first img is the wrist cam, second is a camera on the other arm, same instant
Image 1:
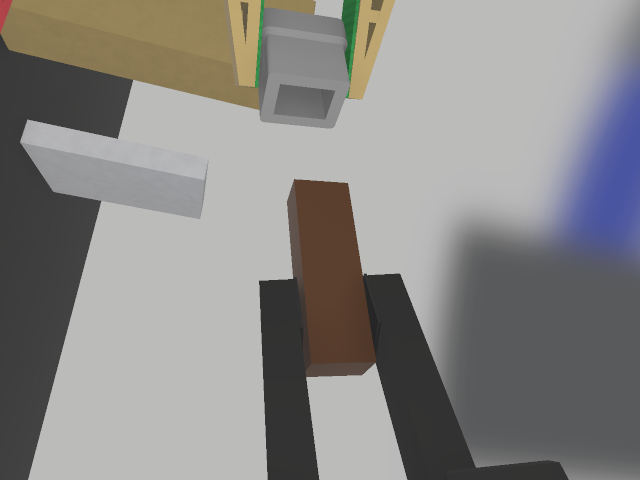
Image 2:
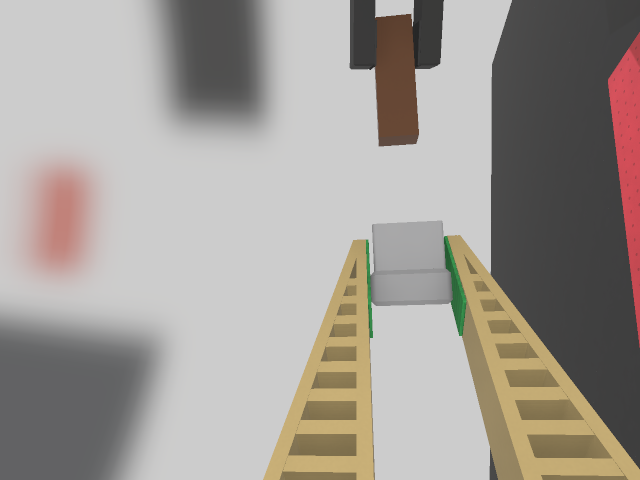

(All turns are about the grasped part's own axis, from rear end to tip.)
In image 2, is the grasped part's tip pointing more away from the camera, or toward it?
Toward
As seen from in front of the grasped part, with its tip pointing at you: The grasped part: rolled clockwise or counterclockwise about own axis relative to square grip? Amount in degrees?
Counterclockwise, 9°
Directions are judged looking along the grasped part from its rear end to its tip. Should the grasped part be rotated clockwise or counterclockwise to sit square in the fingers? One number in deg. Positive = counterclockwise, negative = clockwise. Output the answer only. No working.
9
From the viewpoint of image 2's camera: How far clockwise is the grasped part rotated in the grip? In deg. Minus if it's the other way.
-9
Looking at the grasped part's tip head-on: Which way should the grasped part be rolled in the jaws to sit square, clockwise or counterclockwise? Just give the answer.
Clockwise
